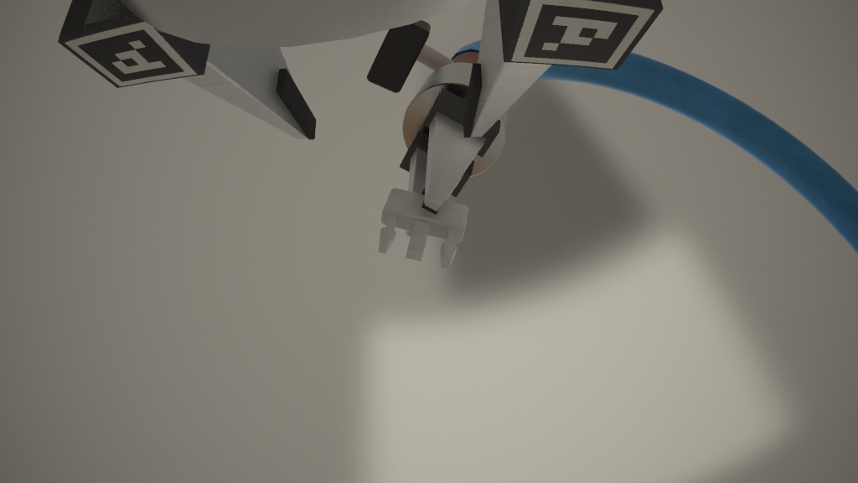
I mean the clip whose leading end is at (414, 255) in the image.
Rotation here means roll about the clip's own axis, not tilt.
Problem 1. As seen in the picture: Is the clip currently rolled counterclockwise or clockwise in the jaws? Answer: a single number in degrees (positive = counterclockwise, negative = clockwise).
16

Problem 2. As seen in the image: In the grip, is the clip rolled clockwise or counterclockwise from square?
Counterclockwise

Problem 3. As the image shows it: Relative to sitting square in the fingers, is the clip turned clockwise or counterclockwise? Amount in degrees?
Counterclockwise, 16 degrees

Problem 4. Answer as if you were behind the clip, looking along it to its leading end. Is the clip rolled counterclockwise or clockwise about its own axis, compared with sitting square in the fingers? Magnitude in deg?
Clockwise, 16 degrees
